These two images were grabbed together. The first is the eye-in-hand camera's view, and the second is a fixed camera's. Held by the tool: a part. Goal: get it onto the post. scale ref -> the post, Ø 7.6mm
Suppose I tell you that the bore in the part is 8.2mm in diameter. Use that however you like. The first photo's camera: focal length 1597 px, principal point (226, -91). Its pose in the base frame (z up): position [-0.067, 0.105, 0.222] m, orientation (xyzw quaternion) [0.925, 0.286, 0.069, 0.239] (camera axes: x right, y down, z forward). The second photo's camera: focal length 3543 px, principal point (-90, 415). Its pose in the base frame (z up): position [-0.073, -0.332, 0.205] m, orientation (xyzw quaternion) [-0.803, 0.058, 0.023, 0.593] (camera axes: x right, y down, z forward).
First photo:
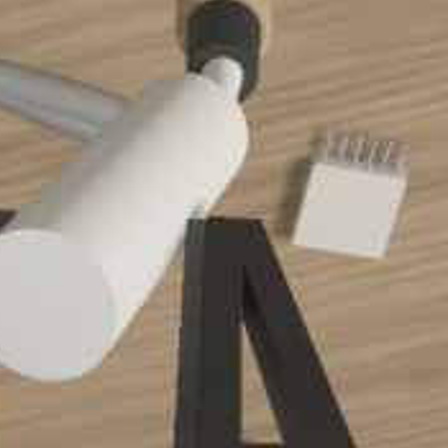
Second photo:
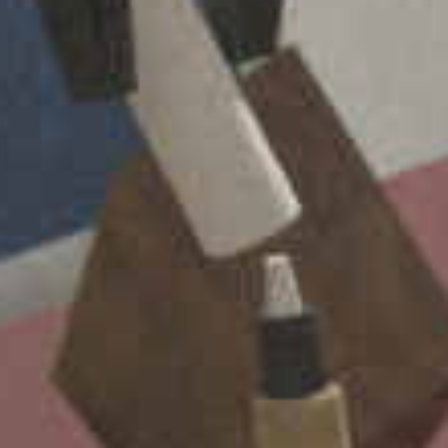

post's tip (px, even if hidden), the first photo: (220, 107)
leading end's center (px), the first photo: (188, 131)
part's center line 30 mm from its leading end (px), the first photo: (66, 275)
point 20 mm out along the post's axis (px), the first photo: (216, 237)
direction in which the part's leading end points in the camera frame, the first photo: [0.27, -0.21, 0.94]
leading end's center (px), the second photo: (254, 233)
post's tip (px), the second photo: (276, 259)
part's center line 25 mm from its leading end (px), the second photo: (148, 27)
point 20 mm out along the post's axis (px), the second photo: (248, 76)
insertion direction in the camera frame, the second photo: [0.17, 0.96, 0.22]
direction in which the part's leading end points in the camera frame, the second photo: [0.47, 0.86, 0.21]
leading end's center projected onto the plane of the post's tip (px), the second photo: (259, 265)
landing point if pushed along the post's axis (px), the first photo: (189, 110)

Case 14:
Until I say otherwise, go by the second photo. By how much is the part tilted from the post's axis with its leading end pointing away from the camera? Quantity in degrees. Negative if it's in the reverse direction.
2

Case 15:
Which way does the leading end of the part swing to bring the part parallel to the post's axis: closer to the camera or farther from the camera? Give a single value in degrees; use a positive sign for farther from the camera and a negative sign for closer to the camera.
-2

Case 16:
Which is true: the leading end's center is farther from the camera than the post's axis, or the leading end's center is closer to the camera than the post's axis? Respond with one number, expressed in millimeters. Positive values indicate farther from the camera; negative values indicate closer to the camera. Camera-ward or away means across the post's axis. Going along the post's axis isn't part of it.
-2.1

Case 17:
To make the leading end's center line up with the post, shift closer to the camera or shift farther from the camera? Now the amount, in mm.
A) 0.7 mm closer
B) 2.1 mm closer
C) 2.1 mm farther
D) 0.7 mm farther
C

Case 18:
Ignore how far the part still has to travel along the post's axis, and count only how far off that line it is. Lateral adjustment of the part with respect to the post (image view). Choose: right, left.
Right

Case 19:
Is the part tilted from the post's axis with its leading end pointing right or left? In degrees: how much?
right, 18°

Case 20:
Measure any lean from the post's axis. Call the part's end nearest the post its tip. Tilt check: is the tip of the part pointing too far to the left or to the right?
right
